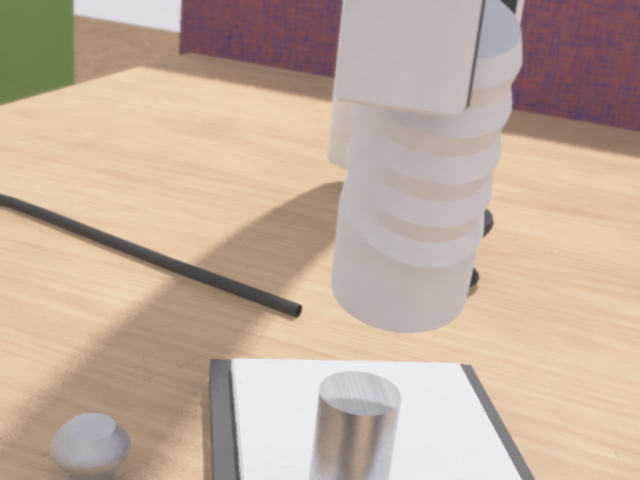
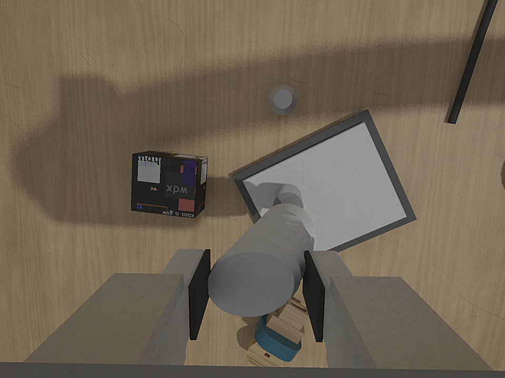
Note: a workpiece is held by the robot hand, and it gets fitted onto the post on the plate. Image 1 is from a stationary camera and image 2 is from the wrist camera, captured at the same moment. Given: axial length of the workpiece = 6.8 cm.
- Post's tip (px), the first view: [360, 392]
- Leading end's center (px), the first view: [398, 288]
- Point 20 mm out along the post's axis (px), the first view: [369, 321]
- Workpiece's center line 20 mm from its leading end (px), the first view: [409, 219]
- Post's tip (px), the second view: [288, 207]
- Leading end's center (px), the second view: [287, 228]
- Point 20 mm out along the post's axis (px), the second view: [288, 214]
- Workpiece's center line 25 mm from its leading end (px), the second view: [276, 244]
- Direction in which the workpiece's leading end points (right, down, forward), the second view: [0.33, -0.24, 0.91]
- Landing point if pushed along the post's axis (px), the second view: [287, 215]
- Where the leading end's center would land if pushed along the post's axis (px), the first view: [382, 398]
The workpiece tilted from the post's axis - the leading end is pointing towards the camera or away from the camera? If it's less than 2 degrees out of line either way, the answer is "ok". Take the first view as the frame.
Away
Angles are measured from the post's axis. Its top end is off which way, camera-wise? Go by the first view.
Toward the camera.
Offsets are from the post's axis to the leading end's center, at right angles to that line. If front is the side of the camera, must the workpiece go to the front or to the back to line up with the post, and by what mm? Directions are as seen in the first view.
To the back, 1 mm.
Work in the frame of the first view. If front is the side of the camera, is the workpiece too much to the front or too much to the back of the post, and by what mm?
Too much to the front, 1 mm.
